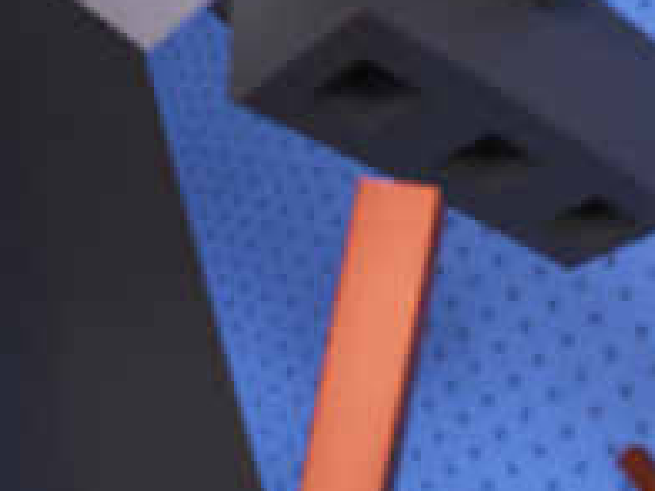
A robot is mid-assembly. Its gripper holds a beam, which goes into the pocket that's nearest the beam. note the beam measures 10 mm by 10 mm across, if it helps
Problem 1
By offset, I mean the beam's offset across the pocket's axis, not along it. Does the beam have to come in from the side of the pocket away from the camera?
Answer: Yes
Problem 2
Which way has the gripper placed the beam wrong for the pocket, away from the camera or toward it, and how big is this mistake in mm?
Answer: Away from the camera, 2.9 mm.
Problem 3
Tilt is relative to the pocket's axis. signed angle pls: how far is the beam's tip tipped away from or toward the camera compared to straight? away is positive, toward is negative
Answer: -18°
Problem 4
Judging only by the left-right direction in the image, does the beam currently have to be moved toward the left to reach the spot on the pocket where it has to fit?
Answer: Yes
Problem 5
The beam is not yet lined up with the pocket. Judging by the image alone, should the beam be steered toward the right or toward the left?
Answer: Toward the left
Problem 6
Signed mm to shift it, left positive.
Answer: 4.1 mm
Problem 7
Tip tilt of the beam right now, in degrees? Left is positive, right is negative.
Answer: -12°
